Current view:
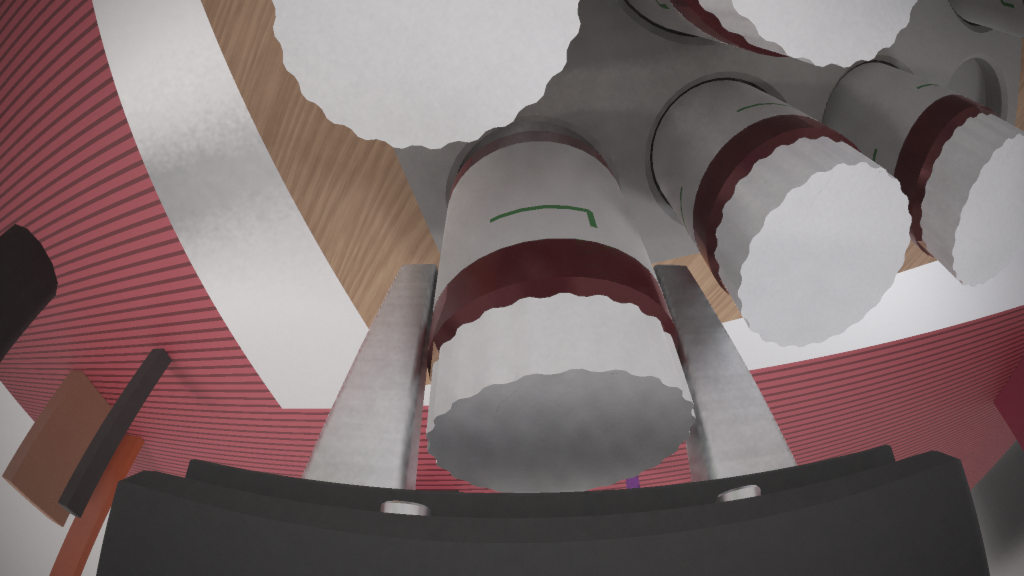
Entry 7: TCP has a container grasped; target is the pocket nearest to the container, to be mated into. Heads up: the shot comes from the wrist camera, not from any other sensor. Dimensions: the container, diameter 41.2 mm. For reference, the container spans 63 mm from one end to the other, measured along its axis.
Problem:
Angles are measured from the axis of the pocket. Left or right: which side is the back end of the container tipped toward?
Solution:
Right

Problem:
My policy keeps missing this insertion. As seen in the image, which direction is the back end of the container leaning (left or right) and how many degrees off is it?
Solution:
Right, 3 degrees

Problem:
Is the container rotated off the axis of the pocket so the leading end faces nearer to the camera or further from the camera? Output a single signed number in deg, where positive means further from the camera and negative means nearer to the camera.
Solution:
-7

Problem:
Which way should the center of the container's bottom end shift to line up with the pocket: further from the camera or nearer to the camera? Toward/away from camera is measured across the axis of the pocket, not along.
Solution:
Further

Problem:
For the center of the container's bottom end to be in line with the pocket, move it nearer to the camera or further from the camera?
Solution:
Further

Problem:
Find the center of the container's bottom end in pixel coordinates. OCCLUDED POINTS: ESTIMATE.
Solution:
(534, 205)

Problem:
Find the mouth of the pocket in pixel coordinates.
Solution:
(533, 201)

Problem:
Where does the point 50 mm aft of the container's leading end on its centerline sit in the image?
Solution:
(555, 374)

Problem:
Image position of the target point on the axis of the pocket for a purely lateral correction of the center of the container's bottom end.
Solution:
(534, 217)

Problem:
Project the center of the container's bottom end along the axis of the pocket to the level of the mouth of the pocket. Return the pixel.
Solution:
(533, 189)
